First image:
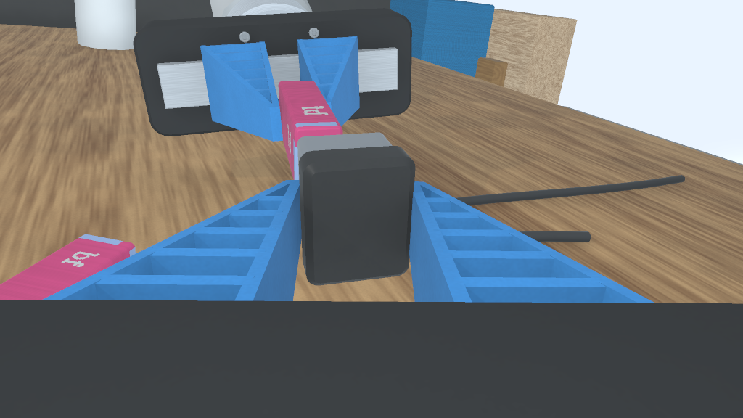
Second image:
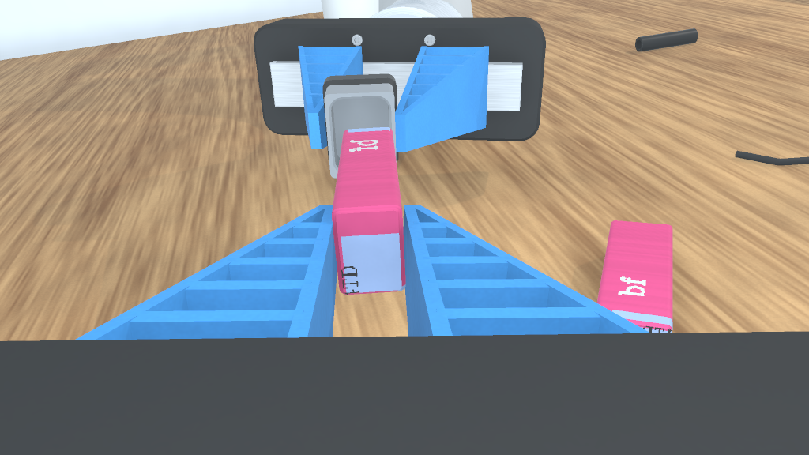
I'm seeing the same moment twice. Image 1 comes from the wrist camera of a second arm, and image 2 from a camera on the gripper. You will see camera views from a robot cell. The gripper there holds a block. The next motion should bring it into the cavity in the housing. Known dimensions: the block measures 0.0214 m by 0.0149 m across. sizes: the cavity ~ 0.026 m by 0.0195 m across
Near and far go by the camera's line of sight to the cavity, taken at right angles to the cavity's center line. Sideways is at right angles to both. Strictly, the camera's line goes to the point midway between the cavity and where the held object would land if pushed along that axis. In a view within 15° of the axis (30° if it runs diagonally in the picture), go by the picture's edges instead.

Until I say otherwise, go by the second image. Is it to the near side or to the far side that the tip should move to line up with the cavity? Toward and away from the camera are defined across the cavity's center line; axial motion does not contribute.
Near side

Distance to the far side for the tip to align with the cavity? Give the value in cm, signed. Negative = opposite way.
-0.1
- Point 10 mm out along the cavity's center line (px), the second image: (361, 145)
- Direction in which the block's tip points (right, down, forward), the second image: [-0.05, -0.43, 0.90]
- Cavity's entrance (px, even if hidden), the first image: (341, 186)
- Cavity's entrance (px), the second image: (361, 136)
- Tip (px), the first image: (319, 159)
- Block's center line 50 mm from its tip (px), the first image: (300, 113)
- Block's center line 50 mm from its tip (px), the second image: (369, 231)
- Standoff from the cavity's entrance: 2.3 cm
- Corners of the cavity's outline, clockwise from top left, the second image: (330, 99), (388, 97), (391, 170), (335, 173)

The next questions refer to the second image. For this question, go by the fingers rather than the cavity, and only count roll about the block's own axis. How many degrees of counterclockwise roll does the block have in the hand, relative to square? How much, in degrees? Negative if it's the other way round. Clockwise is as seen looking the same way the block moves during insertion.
3.8
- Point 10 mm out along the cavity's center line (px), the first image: (335, 172)
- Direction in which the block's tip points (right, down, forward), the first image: [0.23, 0.44, -0.87]
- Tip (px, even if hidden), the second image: (369, 160)

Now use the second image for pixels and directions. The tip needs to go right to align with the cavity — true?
No

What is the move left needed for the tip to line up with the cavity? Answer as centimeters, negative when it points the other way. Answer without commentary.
0.3

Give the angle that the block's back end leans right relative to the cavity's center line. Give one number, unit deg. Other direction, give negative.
-0.5

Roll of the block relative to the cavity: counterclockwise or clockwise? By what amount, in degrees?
Counterclockwise, 1.1°
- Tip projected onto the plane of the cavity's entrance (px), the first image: (332, 189)
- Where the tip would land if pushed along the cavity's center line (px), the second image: (369, 138)
